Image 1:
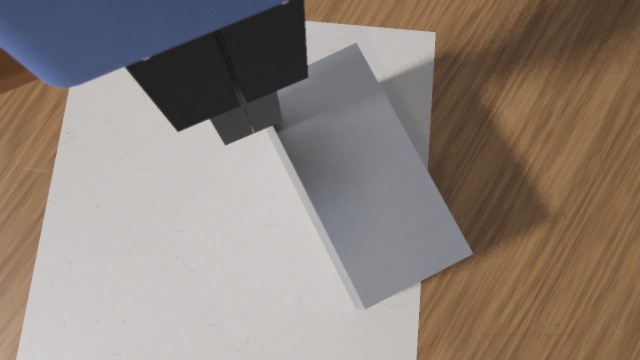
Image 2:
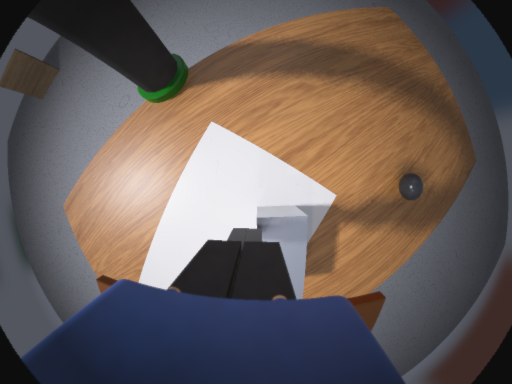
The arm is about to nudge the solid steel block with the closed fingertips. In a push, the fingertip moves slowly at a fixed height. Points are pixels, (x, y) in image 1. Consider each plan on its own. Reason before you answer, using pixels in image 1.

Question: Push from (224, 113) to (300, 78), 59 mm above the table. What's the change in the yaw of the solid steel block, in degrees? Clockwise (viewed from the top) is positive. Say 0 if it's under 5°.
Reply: Center of mass: (356, 185)
Looking along the push, its line passes 54 mm left of the center of mass.
Pushing on the left turns it clockwise.
Answer: 25

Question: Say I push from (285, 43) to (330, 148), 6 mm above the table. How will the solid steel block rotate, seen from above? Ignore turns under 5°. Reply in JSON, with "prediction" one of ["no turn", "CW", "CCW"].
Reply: Center of mass: (356, 185)
Looking along the push, its line passes 1 mm right of the center of mass.
That leaves almost no lever to turn it.
Answer: {"prediction": "no turn"}

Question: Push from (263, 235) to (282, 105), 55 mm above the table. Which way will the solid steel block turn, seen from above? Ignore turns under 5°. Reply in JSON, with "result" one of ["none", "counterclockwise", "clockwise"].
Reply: Center of mass: (356, 185)
Looking along the push, its line passes 40 mm left of the center of mass.
Pushing on the left turns it clockwise.
Answer: {"result": "clockwise"}

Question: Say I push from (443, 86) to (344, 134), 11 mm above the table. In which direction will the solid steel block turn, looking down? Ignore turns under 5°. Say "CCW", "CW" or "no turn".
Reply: Center of mass: (356, 185)
Looking along the push, its line passes 32 mm right of the center of mass.
Pushing on the right turns it counterclockwise.
Answer: CCW

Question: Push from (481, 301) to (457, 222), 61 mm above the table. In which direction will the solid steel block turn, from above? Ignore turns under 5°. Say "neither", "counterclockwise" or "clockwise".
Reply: Center of mass: (356, 185)
Looking along the push, its line passes 37 mm right of the center of mass.
Pushing on the right turns it counterclockwise.
Answer: counterclockwise
